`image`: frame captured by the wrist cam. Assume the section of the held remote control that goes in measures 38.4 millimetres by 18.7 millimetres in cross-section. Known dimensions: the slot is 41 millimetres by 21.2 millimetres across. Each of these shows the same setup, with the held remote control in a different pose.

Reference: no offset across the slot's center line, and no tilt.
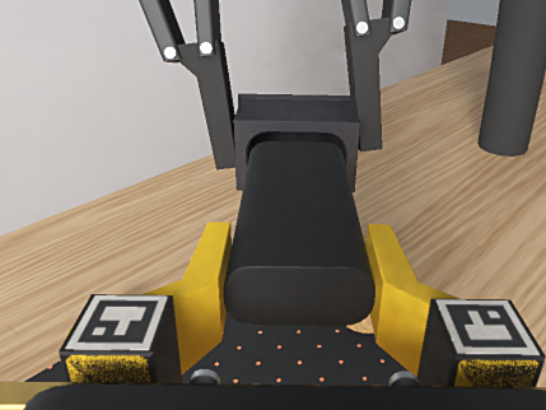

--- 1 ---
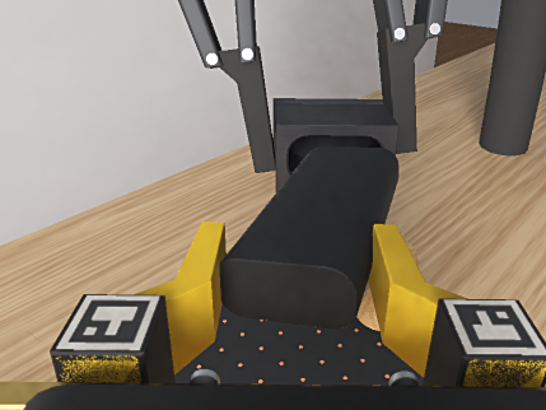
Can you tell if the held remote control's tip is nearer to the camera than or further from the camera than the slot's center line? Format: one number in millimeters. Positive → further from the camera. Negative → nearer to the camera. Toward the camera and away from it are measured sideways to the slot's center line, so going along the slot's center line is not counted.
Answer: -0.3
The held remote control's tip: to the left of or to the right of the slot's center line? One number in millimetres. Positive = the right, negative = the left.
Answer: 5.1
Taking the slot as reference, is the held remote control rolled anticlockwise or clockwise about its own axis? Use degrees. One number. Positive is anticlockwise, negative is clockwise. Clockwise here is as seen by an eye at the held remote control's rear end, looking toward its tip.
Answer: 7
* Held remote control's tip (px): (351, 168)

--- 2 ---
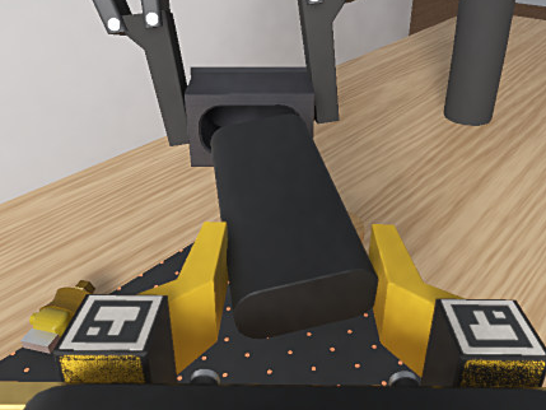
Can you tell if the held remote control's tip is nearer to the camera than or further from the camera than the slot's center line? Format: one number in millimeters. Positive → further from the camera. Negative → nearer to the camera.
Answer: 0.2
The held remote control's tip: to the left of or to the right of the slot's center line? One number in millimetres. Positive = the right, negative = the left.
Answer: 3.5
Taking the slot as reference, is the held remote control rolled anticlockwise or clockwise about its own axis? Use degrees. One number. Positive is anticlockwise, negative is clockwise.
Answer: 8
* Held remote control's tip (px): (259, 140)

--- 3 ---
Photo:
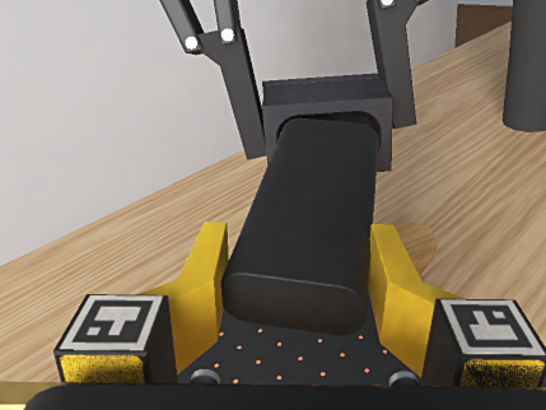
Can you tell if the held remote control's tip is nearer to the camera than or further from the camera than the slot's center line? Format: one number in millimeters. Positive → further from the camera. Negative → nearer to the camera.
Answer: -1.0
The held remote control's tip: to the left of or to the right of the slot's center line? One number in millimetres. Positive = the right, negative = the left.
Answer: 0.2
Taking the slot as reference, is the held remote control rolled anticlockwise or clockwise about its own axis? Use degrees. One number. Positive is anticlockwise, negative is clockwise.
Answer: -5
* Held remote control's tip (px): (329, 141)

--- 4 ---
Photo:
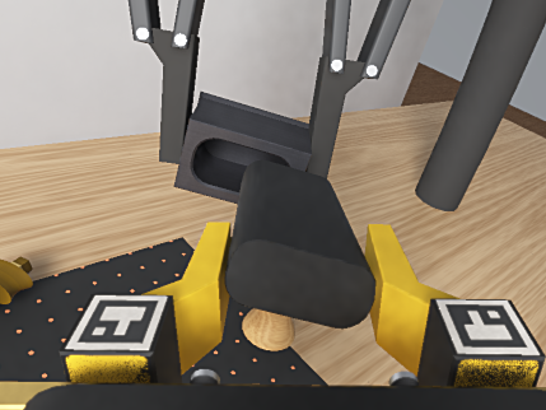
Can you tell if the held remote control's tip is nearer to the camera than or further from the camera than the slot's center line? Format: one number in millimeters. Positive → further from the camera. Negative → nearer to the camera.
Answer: 3.8
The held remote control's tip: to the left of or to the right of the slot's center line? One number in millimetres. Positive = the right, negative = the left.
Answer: 20.0
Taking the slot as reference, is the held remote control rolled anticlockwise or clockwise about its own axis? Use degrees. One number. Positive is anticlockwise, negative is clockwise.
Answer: 0
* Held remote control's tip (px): (287, 189)

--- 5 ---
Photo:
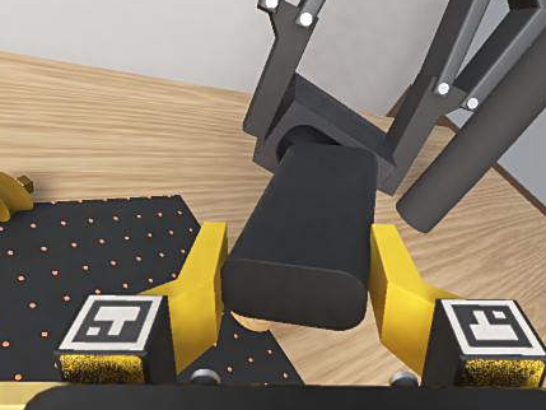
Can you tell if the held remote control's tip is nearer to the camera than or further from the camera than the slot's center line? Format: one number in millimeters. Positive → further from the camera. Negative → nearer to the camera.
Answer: -0.9
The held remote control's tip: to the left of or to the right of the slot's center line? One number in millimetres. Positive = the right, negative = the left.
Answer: 2.4
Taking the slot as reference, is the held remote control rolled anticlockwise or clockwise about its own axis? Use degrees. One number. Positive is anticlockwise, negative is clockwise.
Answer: 33
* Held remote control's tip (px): (330, 166)
